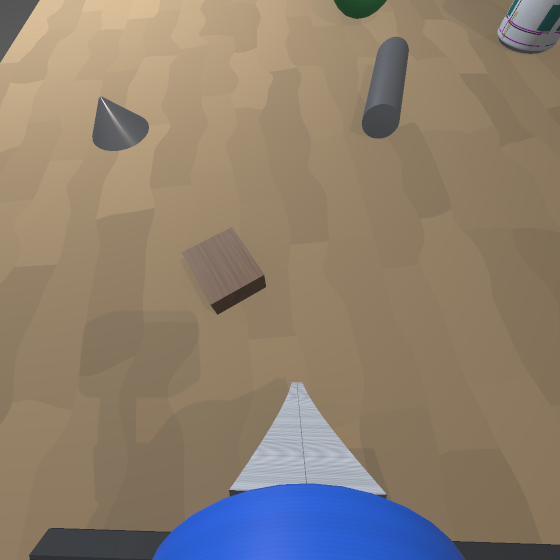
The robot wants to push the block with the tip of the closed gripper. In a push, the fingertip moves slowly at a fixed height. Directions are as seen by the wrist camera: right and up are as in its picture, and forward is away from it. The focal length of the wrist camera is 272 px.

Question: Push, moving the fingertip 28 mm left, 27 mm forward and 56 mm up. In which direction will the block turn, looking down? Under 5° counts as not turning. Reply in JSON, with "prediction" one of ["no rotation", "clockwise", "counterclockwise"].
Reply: {"prediction": "counterclockwise"}
